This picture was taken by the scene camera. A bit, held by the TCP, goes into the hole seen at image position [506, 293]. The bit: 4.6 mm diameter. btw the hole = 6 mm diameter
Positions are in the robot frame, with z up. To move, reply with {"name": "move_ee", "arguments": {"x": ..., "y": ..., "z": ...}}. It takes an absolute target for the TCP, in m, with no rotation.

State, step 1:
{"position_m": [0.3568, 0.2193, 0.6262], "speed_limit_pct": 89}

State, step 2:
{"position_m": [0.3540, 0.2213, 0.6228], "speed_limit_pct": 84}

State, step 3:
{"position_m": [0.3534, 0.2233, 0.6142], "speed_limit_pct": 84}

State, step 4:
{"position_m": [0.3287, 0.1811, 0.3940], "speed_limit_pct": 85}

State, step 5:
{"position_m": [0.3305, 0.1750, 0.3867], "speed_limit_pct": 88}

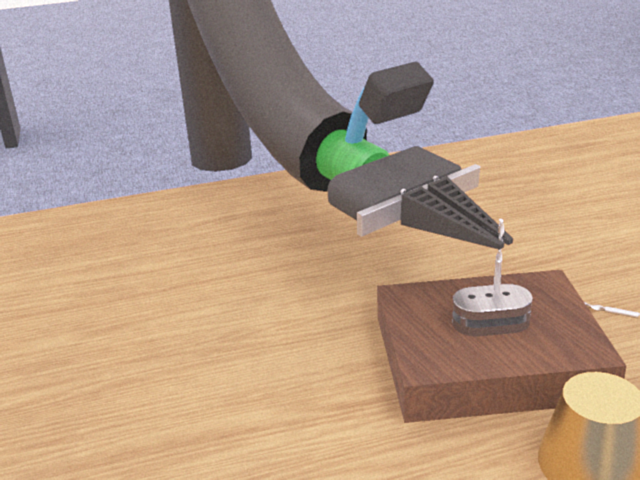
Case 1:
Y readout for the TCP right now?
0.1750
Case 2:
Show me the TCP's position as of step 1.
[0.3568, 0.2193, 0.6262]
